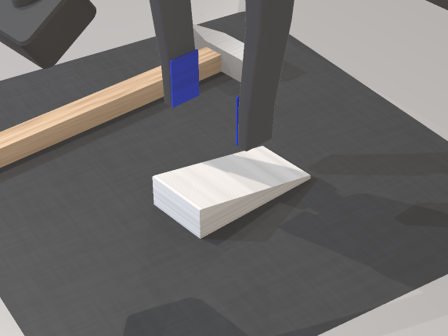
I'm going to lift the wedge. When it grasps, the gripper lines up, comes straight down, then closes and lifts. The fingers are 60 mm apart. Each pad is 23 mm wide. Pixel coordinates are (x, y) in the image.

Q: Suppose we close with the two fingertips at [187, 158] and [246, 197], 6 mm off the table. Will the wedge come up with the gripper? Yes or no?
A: No
